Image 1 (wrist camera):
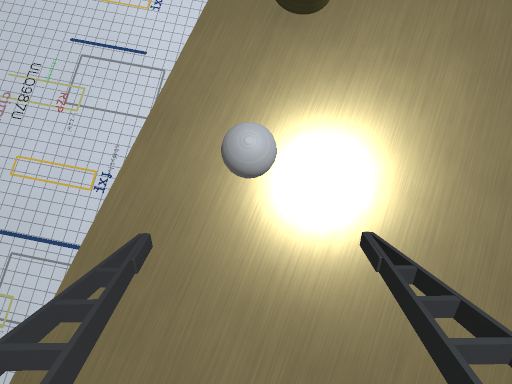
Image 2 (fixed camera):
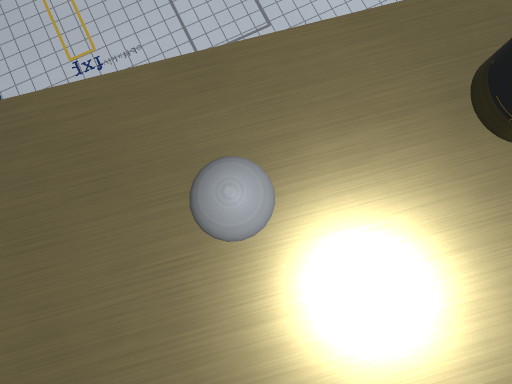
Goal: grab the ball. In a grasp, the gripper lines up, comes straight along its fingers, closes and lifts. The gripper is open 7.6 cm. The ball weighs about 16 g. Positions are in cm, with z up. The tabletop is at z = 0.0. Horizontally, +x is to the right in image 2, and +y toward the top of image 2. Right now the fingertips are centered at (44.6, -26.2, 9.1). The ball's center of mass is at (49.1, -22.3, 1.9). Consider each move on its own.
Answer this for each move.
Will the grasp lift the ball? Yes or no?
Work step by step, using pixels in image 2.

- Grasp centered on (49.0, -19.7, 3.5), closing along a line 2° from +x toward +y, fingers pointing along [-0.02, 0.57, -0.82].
Open fingertips: (135, 134) and (321, 127)
Their height above the table: 3.5 cm
Way in: clear.
Between the pads: nothing. They close 0.9 cm to the side of it.
Answer: No

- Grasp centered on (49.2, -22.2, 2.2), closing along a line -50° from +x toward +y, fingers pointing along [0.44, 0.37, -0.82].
Open fingertips: (178, 130) and (290, 264)
Their height above the table: 2.2 cm
Way in: clear.
The fingers overlap it by 1.6 cm from their tips.
Width at the pads: 3.6 cm
Once gripped, the pads press on it about 10° from head-on.
Weight: about 16 g
Center of mass: (232, 198)
The pads can hold that.
Answer: Yes

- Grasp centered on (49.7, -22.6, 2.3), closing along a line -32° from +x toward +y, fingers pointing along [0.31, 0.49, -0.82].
Open fingertips: (172, 158) and (323, 253)
Their height above the table: 2.3 cm
Way in: clear.
The fingers overlap it by 1.5 cm from their tips.
Width at the pads: 3.6 cm
Once gripped, the pads press on it about 10° from head-on.
Weight: about 16 g
Center of mass: (232, 198)
The pads can hold that.
Answer: Yes

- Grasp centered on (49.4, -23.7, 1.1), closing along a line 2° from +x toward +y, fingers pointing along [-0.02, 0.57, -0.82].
Open fingertips: (154, 235) and (322, 228)
Their height above the table: 1.1 cm
Way in: clear.
The fingers overlap it by 1.1 cm from their tips.
They only catch its edge, so the first finger pushes it aside.
Answer: No

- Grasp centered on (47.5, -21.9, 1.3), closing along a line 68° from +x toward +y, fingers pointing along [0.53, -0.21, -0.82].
Open fingertips: (164, 271) and (230, 119)
Their height above the table: 1.3 cm
Way in: clear.
The fingers overlap it by 0.8 cm from their tips.
They meet a corner or a slope.
That's too steep for friction to hold.
Answer: No
